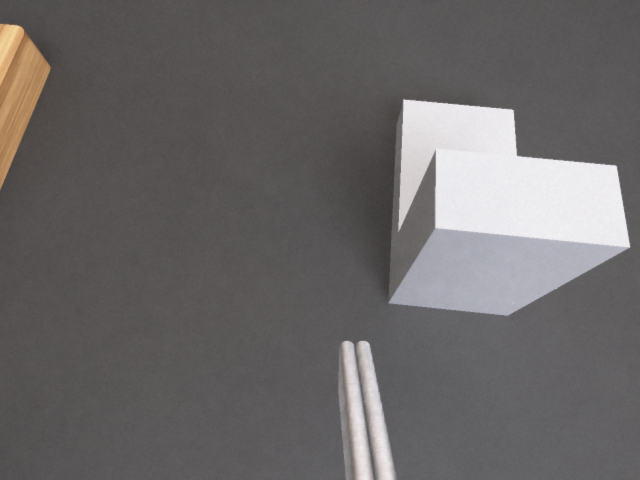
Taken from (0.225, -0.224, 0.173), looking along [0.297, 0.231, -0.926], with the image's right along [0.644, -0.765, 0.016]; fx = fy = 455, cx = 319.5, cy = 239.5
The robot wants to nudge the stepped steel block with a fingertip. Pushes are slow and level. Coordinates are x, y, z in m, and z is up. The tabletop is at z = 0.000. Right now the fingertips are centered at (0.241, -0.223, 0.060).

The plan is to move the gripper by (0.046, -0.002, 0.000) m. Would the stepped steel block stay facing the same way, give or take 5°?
Yes.

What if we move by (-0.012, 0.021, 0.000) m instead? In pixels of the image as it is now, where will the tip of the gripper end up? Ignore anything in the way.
(256, 349)

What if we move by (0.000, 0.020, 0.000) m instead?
(291, 314)
